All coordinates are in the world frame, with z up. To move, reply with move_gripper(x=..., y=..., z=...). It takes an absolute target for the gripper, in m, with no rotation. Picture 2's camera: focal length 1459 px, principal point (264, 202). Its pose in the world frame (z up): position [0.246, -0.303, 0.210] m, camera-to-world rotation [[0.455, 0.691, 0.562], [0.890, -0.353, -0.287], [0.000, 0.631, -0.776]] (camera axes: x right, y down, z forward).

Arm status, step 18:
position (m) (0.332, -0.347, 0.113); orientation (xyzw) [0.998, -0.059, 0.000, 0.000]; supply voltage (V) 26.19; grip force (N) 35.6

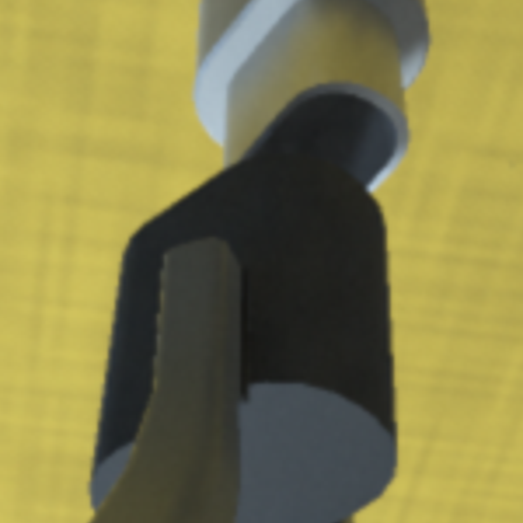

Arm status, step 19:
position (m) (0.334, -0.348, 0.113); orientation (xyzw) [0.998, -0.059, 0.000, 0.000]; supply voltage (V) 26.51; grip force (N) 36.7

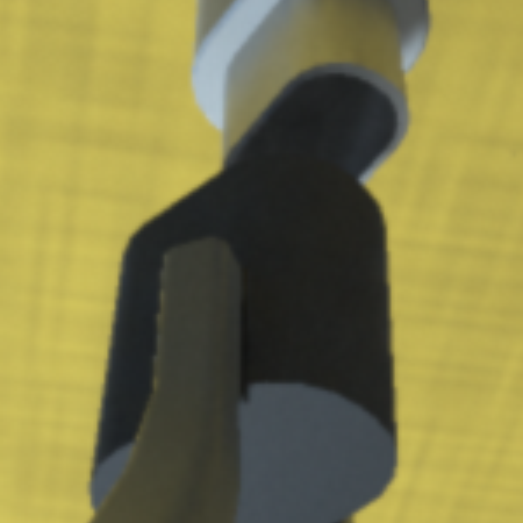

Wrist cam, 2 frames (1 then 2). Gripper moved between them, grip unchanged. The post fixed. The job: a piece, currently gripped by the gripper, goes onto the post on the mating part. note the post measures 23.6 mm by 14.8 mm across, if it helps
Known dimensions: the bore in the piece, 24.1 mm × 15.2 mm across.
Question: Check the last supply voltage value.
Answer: 26.51 V
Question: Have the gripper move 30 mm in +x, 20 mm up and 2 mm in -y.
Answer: move_gripper(x=0.364, y=-0.350, z=0.133)
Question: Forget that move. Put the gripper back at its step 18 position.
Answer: move_gripper(x=0.332, y=-0.347, z=0.113)
